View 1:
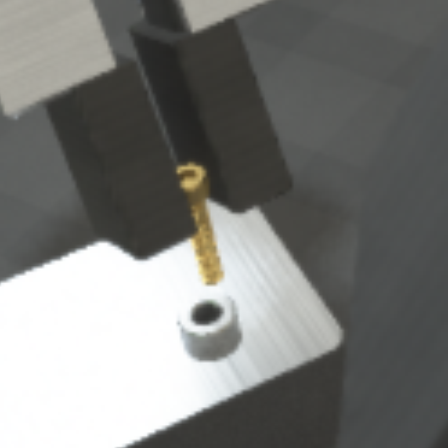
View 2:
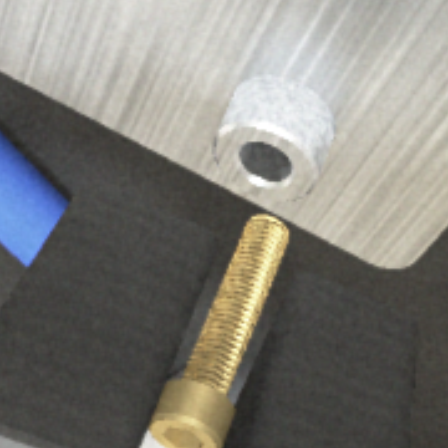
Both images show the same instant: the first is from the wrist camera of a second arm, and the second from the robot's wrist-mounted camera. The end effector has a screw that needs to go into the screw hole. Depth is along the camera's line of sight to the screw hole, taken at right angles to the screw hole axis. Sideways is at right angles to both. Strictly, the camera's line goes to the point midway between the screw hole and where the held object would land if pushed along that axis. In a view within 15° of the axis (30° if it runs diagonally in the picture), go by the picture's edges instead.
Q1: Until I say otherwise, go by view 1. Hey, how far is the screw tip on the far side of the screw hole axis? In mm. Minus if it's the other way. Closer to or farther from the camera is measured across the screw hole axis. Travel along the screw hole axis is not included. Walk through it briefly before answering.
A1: View 1: tip at [212, 277], screw hole at [206, 312]
View 2: tip at [268, 229], screw hole at [264, 165]
Let g be the gap along the axis, d the offset away from view 1's camera, and s the offset to the right in view 1
s ≈ 2.3 mm
In view 1 it looks 5.4 mm out along the axis: 0.71 g + 0.71 d = 5.4
In view 2 it looks 5.1 mm out along the axis: 0.76 g - 0.62 d + 0.22 s = 5.1
Solving: g = 6.7 mm, d = 0.9 mm
=> 0.9
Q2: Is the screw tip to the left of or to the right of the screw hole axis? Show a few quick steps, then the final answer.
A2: Tip at [212, 277], screw hole at [206, 312]
Gap along the axis ≈ 6.8 mm
Pushed straight in, it lands at [219, 305]
Its miss has a component of 14.1 px to the right
Scale that way ≈ 6.01 px/mm
Offset = 14.1 / 6.01 = 2.3 mm
=> right
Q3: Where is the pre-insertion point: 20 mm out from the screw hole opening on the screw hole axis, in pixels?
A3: [186, 227]
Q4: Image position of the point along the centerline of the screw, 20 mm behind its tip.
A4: [190, 190]
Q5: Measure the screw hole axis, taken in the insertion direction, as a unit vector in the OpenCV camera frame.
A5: [0.07, 0.80, 0.60]
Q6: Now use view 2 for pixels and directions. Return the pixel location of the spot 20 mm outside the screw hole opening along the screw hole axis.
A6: [195, 333]
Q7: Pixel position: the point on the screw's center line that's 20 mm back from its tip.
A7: [195, 408]
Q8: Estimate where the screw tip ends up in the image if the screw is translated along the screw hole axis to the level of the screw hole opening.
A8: [289, 176]
